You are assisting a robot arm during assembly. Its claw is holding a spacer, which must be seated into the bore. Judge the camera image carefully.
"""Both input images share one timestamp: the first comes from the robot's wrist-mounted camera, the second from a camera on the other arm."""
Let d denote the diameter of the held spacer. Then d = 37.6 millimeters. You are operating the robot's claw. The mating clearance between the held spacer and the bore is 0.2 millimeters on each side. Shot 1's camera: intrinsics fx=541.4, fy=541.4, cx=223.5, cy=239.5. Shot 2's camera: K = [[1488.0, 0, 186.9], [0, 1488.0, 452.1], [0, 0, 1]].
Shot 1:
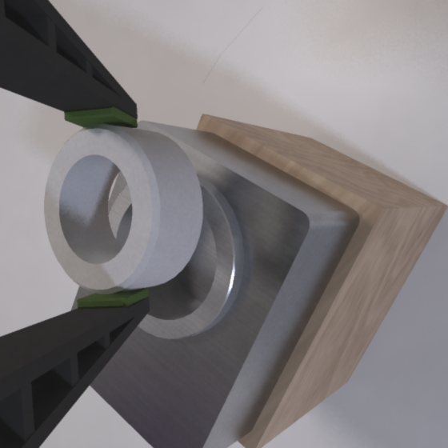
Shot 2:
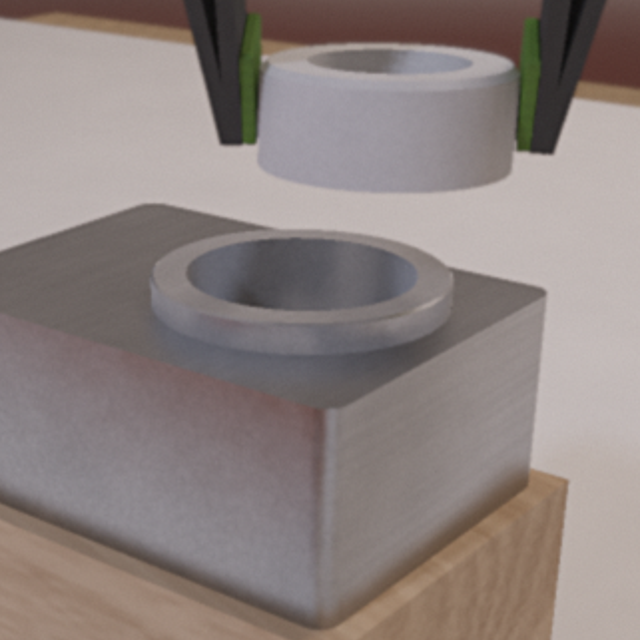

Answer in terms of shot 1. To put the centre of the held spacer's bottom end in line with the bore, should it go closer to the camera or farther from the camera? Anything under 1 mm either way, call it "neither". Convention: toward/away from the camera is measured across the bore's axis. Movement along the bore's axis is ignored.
Farther

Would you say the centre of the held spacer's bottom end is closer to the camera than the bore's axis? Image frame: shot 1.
Yes

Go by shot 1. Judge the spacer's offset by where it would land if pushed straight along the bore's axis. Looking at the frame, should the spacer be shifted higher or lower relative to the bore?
Lower

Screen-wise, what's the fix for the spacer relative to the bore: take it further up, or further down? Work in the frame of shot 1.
Take it further down on the screen.

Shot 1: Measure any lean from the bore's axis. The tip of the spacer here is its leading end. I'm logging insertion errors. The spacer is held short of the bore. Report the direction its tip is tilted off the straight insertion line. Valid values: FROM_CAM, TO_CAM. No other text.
TO_CAM

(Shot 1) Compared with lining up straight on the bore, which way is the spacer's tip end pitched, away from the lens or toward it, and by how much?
Toward the lens, 2°

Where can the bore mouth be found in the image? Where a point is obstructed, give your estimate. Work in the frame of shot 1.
(162, 254)

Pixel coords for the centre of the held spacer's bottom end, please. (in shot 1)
(141, 209)

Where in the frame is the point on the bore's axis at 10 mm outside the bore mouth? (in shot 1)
(138, 257)

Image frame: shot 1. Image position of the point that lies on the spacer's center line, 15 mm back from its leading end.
(93, 209)

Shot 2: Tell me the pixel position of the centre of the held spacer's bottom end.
(383, 164)

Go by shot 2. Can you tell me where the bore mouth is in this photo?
(301, 271)

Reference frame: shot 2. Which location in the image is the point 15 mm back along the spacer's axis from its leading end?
(389, 61)

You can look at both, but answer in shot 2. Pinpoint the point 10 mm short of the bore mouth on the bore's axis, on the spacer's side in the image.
(302, 212)

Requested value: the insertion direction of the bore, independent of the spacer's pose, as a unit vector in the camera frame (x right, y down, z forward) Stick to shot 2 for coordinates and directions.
[0.01, 0.90, 0.43]

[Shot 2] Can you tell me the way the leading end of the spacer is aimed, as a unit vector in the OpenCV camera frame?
[0.00, 0.92, 0.39]

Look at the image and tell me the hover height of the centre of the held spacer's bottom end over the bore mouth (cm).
2.15 cm

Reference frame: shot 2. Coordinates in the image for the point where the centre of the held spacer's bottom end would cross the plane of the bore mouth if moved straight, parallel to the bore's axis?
(376, 300)

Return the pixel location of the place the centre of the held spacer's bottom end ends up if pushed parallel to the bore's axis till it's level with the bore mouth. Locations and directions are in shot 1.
(195, 208)

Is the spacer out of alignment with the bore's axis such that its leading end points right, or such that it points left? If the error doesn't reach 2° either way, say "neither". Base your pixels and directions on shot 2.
neither
